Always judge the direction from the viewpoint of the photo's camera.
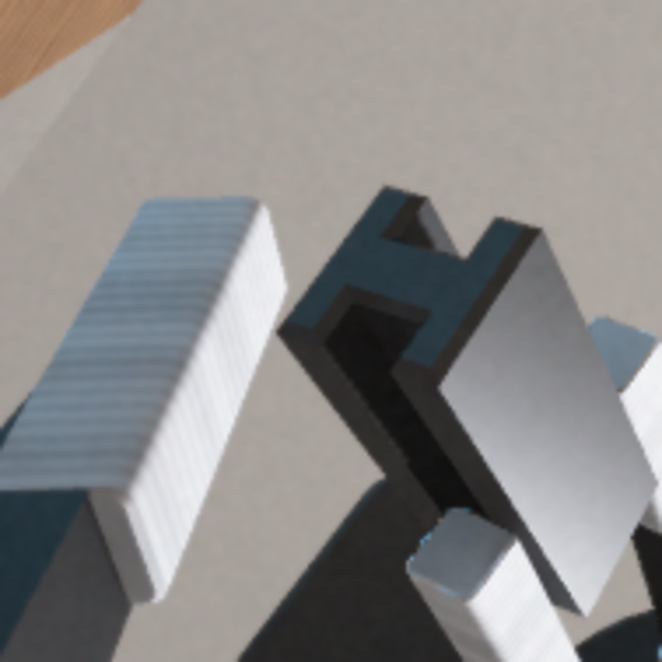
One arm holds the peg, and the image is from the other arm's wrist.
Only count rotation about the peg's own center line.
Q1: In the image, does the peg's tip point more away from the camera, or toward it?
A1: Toward
